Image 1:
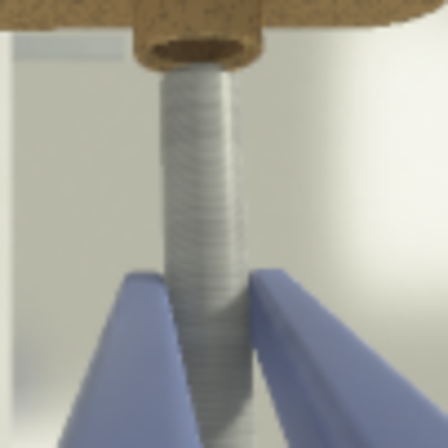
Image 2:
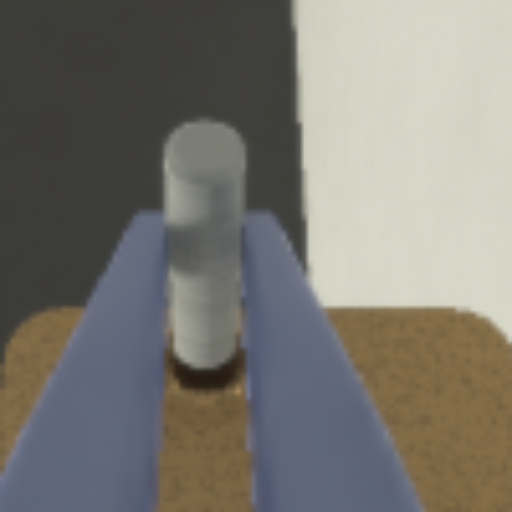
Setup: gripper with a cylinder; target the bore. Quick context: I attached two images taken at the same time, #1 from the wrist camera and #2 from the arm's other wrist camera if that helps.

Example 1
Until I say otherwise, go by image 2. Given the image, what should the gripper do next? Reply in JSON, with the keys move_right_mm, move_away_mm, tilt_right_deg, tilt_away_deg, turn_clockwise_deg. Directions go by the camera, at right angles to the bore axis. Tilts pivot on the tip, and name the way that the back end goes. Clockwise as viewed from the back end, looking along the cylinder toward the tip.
{"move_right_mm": 0.1, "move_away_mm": -2.0, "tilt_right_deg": 0, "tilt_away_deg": 0, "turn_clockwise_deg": 0}
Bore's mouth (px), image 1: [198, 56]
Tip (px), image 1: [198, 72]
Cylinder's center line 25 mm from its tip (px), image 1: [204, 242]
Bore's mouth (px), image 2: [205, 357]
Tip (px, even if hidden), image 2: [204, 344]
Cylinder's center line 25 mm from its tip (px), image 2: [204, 276]
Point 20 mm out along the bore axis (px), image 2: [205, 305]
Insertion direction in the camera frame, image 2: [0.00, 0.53, 0.85]
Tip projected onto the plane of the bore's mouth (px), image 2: [204, 348]
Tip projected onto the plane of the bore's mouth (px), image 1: [197, 61]
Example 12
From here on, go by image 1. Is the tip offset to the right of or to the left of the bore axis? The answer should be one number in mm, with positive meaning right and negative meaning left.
0
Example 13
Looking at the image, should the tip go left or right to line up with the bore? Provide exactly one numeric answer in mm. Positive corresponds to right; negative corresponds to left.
0
